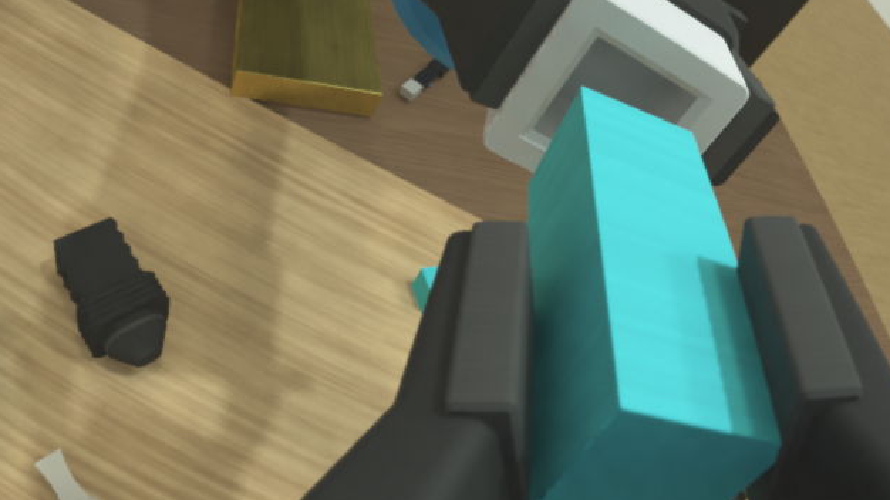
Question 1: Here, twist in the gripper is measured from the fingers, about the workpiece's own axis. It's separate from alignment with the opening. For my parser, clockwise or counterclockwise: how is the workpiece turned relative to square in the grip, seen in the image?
clockwise
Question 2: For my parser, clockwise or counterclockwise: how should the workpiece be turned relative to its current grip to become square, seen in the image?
counterclockwise
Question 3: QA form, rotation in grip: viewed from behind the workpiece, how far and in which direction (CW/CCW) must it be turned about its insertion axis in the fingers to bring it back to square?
26.9° CCW
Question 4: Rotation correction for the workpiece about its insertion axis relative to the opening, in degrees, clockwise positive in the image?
+6.7
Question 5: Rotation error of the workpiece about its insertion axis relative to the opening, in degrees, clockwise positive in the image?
-6.7
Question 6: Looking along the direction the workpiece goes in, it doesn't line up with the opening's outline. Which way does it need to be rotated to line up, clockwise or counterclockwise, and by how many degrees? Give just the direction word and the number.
clockwise 6.7
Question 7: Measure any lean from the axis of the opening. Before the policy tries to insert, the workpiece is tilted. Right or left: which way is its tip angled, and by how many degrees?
Left, 2.1 degrees
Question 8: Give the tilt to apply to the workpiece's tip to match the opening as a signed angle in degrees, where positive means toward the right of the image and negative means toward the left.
+2.1°
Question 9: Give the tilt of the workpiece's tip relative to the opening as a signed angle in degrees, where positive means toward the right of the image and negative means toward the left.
-2.1°
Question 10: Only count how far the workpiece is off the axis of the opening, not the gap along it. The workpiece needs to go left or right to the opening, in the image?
Right
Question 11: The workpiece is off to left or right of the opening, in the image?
Left
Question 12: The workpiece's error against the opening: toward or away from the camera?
Toward
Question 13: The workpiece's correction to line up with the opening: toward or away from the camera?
Away
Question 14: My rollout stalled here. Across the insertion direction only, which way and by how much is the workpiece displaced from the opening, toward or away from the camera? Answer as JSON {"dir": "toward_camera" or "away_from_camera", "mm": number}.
{"dir": "toward_camera", "mm": 1.1}
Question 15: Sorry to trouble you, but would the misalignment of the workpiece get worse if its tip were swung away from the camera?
No
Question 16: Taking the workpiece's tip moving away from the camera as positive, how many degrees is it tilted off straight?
-1.6°
